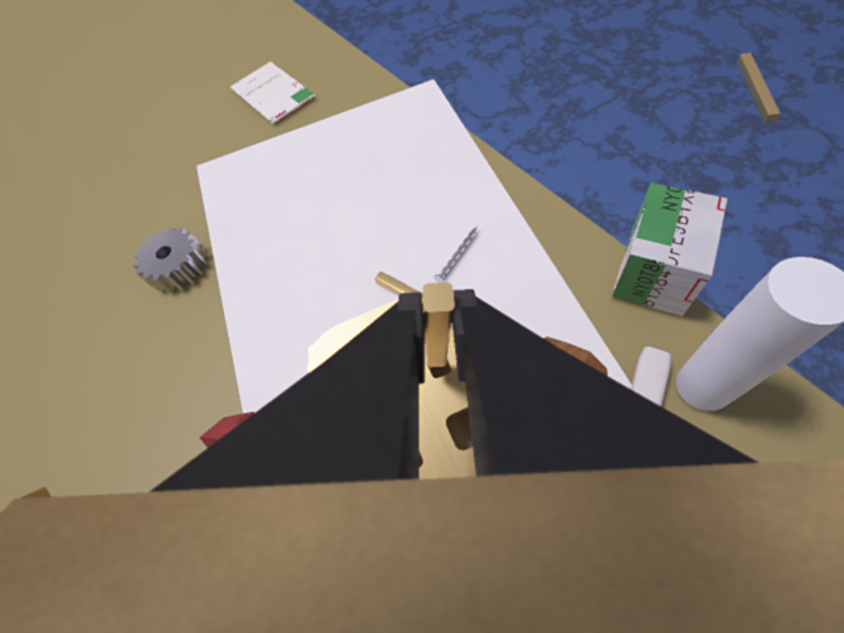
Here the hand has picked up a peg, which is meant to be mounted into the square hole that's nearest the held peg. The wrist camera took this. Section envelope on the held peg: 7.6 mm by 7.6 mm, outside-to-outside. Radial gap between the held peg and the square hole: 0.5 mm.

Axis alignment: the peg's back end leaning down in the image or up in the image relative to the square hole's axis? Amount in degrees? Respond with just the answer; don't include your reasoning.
1° up
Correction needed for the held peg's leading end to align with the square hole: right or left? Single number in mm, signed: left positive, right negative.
-0.9
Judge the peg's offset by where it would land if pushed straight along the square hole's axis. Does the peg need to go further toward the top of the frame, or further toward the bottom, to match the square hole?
Further toward the bottom
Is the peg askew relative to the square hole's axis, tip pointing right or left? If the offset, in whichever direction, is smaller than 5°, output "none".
none
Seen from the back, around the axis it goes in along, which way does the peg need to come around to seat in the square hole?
Counterclockwise
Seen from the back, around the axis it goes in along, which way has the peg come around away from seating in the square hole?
Clockwise
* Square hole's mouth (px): (439, 366)
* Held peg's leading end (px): (436, 356)
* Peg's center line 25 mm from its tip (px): (436, 339)
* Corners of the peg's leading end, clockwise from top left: (425, 347), (445, 346), (447, 366), (426, 367)
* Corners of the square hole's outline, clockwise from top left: (425, 361), (444, 352), (453, 371), (433, 380)
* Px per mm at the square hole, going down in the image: 2.4
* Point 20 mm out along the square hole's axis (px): (438, 355)
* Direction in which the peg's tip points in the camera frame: [0.02, 0.31, 0.95]
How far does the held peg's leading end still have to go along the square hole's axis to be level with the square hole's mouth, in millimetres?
Unclear from nearly end-on: about 5 to 25 mm. A side view would help.
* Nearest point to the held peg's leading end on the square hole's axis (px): (438, 359)
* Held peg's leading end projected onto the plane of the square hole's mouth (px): (436, 364)
